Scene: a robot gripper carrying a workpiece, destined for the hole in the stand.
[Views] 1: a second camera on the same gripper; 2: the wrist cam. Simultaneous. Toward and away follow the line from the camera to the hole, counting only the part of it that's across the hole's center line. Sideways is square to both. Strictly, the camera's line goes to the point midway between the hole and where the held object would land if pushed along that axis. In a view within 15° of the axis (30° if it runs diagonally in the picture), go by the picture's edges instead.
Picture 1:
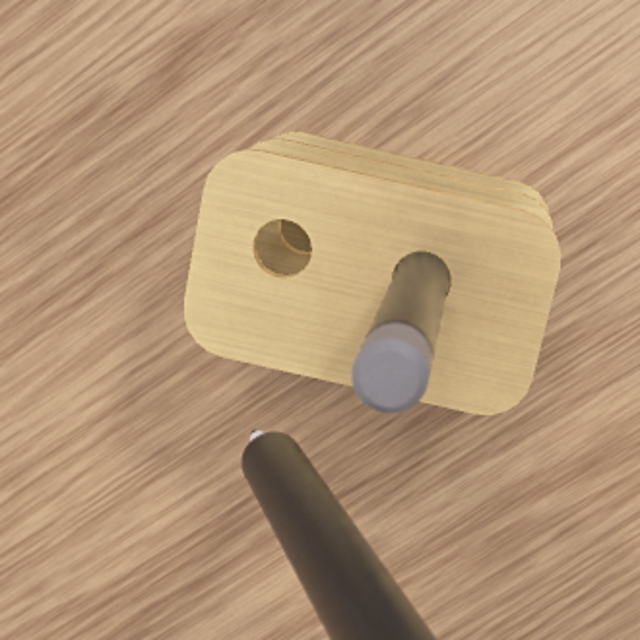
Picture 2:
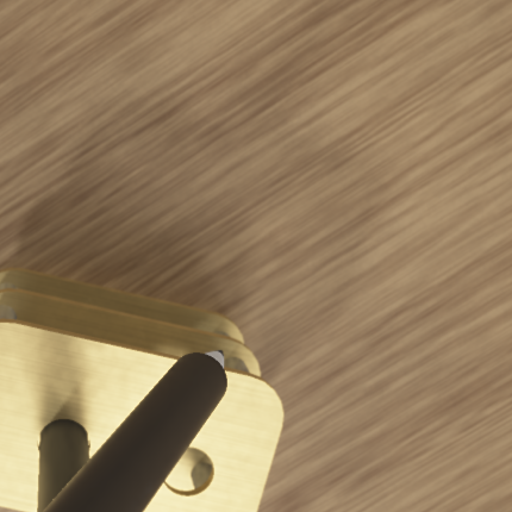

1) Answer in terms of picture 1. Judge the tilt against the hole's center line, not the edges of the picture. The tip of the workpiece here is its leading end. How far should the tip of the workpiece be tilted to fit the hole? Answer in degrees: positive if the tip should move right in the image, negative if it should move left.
+21°

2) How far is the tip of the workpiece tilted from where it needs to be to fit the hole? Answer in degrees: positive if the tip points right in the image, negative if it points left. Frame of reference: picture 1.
-21°

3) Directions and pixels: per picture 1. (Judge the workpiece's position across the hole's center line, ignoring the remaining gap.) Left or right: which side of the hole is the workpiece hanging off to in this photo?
left

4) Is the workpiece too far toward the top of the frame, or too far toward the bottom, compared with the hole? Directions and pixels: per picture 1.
Too far toward the bottom
